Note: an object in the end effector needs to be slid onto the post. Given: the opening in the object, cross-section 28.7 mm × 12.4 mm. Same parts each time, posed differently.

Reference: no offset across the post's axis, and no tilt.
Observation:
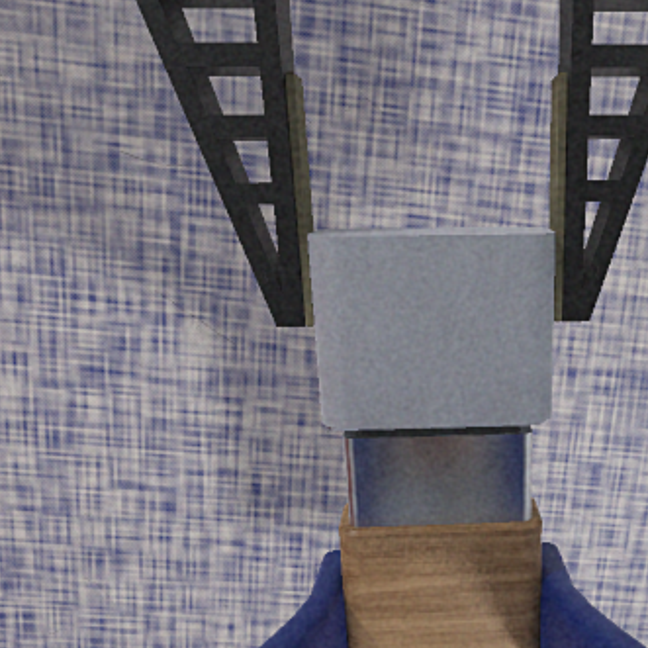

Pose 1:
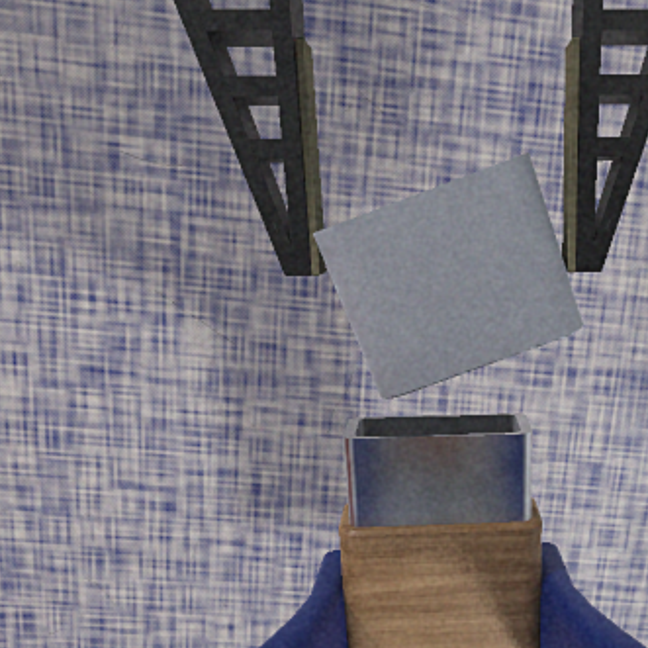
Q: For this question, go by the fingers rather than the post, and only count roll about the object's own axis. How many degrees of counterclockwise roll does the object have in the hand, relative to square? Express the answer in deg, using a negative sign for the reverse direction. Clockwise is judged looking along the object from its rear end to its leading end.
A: 0
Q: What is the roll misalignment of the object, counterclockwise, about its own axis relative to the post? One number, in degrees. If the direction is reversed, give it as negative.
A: -2
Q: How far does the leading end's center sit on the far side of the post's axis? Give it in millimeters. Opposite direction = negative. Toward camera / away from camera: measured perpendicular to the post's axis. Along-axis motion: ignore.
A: 9.5
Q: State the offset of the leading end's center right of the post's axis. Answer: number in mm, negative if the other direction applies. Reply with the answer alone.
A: 6.7
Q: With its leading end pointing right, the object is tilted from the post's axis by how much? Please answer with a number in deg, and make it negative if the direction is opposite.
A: 19
